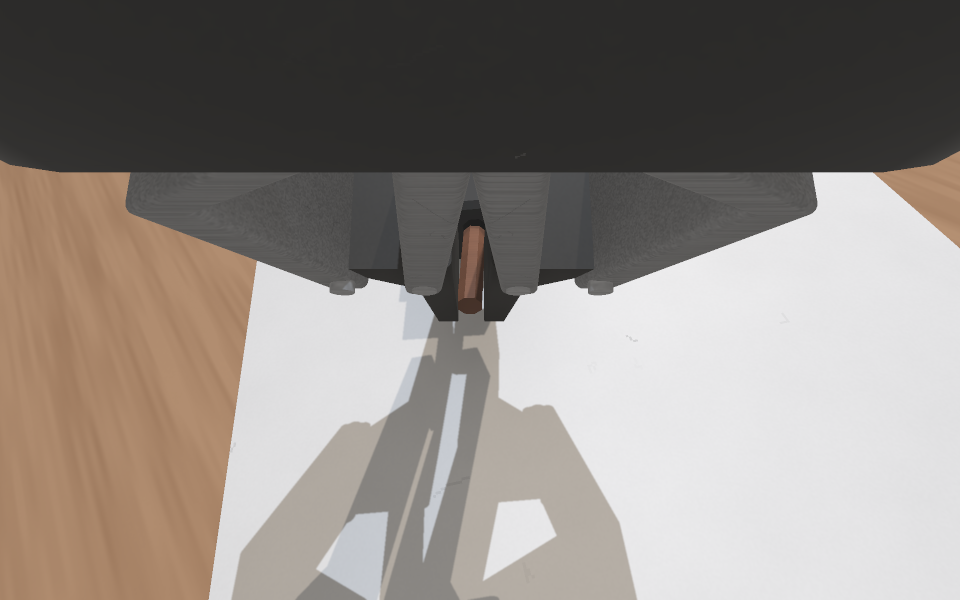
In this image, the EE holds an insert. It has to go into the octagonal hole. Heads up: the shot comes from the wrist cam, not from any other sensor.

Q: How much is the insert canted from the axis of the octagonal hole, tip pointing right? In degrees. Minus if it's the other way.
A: 3
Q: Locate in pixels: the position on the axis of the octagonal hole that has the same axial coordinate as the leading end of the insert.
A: (475, 236)
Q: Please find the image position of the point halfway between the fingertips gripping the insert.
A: (471, 281)
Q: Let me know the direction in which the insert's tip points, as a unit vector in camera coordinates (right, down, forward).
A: [0.05, -0.76, 0.64]
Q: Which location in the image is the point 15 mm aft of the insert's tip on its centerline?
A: (472, 269)
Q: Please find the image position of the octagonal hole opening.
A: (475, 228)
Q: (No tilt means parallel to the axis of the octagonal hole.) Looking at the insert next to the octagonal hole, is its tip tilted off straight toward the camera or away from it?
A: Its tip is tilted off away from the camera.
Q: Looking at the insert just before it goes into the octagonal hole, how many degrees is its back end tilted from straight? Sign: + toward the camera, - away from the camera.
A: +3°
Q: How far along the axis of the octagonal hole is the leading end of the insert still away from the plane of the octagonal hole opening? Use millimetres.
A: 3.5 mm
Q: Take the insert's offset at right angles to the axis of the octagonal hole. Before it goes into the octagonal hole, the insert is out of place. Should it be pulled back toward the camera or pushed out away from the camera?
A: Pushed out
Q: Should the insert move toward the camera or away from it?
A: away
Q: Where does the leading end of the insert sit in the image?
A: (474, 234)
